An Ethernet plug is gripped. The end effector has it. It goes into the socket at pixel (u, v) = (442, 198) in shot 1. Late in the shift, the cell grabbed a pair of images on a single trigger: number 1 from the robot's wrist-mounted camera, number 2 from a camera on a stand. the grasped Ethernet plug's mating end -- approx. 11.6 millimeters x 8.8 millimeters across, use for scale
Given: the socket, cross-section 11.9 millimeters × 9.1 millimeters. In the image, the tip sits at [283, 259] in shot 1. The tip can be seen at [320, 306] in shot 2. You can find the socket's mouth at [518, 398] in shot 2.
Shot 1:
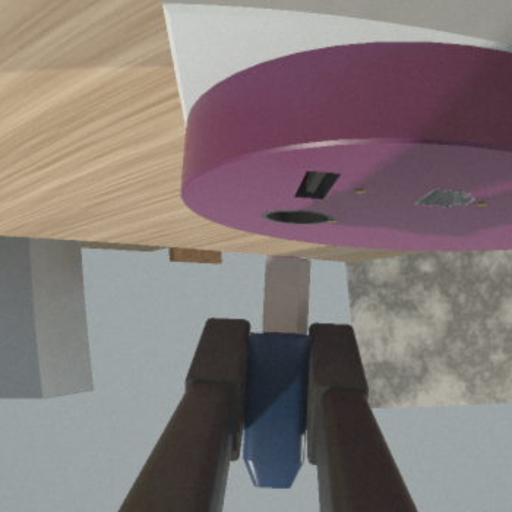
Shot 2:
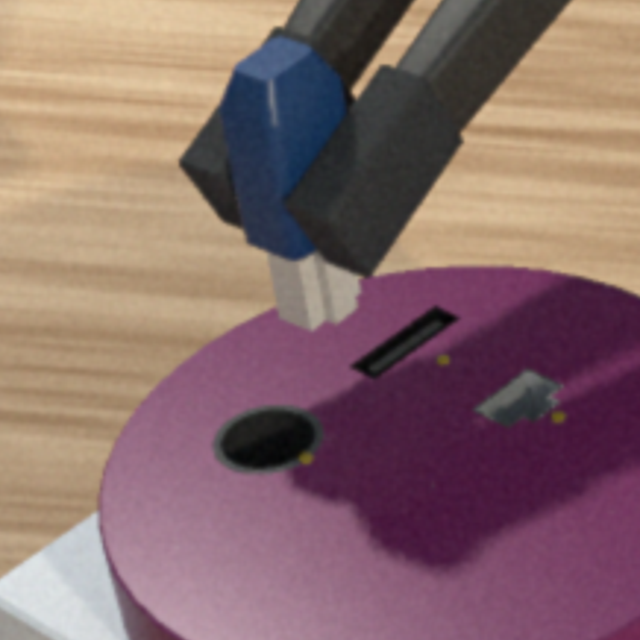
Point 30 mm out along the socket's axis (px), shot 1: [437, 353]
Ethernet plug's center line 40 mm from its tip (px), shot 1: [273, 456]
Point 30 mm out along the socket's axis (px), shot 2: [496, 241]
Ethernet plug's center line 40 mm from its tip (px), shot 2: [278, 89]
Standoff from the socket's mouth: 1.26 cm
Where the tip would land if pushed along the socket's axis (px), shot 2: [332, 369]
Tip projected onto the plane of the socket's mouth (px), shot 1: [286, 198]
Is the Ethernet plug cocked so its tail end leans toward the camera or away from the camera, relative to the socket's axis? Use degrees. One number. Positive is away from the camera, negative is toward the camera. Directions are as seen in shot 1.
0
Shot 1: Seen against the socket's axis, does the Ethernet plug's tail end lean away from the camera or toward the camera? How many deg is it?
0 degrees
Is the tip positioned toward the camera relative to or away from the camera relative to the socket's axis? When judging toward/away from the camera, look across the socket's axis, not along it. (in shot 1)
Away
